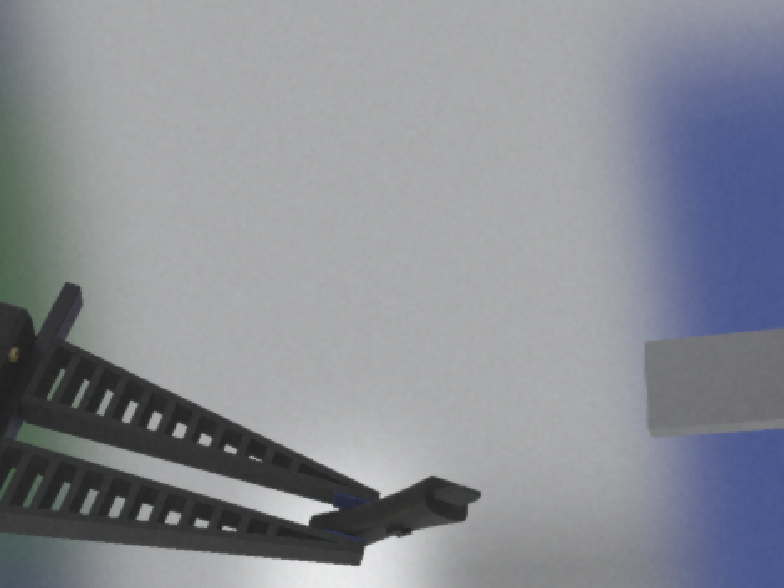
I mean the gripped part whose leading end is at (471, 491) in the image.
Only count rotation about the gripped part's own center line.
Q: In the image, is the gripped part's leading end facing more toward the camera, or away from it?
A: Toward
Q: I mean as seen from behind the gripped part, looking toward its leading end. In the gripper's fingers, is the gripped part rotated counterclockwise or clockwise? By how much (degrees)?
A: Clockwise, 19°
